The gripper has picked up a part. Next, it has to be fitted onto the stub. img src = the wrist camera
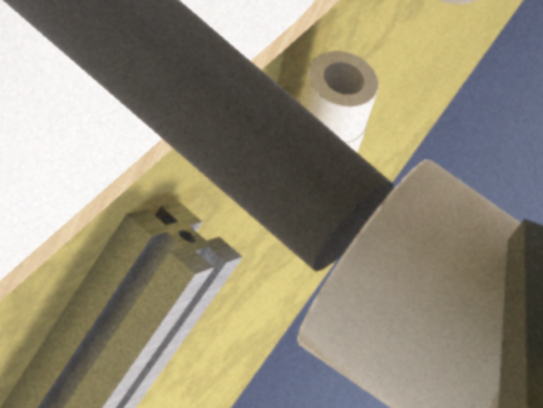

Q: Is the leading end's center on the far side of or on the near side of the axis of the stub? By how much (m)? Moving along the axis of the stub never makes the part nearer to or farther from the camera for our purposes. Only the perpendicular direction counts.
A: near side, 0.0022 m
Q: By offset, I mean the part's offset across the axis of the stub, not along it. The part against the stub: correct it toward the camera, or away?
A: away
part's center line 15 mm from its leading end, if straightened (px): (473, 344)
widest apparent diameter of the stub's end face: 118 px
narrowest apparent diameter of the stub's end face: 24 px
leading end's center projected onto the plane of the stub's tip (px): (343, 232)
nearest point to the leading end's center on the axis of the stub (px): (374, 244)
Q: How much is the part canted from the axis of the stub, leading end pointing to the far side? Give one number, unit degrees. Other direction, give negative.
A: -4
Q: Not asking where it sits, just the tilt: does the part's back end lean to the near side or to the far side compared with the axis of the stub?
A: far side
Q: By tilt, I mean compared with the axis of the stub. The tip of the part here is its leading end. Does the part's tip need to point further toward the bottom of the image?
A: No
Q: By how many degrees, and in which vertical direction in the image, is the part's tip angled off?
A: 6° down
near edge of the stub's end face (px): (344, 218)
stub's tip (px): (354, 227)
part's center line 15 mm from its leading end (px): (482, 332)
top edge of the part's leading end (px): (429, 160)
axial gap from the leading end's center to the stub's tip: 0.0029 m
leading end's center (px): (364, 250)
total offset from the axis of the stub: 0.0025 m
